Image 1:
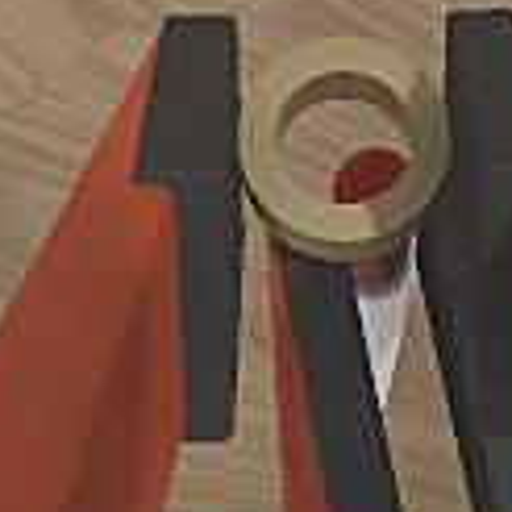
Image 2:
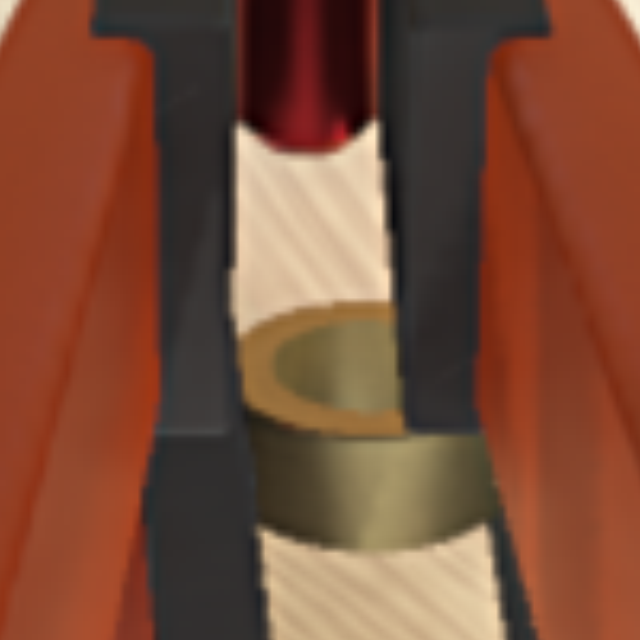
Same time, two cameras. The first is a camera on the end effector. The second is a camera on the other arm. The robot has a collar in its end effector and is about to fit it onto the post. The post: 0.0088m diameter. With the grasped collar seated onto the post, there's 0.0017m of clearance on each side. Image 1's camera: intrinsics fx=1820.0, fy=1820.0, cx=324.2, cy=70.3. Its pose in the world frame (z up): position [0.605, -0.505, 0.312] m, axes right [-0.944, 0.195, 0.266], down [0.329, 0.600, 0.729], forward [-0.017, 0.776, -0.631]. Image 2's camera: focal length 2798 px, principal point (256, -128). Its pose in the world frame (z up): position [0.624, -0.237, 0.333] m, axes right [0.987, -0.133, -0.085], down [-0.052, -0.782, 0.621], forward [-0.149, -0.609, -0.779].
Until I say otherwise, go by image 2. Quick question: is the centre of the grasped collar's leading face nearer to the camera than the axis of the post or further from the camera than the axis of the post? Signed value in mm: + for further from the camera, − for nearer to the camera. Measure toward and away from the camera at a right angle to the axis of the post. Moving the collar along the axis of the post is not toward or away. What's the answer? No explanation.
-1.0
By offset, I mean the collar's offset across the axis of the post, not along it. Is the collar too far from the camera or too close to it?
Too close to the camera, by 1.0 mm.
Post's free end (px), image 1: (377, 185)
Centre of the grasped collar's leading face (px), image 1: (343, 162)
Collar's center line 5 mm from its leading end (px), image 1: (344, 146)
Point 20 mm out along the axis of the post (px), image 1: (384, 125)
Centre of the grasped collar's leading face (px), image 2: (367, 364)
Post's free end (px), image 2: (306, 140)
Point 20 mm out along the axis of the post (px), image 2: (304, 428)
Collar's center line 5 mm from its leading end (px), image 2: (366, 435)
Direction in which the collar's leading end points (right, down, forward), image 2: [0.00, -0.95, -0.30]
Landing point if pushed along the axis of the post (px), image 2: (370, 147)
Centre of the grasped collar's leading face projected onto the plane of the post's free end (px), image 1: (341, 203)
